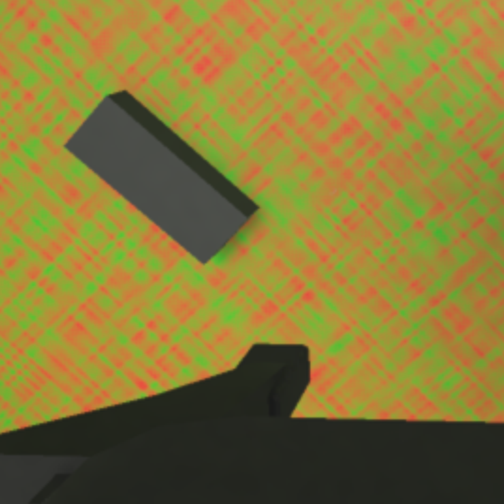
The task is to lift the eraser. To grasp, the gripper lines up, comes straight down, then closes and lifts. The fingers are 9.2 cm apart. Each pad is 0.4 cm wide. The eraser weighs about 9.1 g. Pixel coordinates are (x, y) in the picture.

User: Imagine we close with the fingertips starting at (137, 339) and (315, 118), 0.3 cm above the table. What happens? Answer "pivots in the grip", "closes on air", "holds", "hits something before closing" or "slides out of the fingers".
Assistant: holds
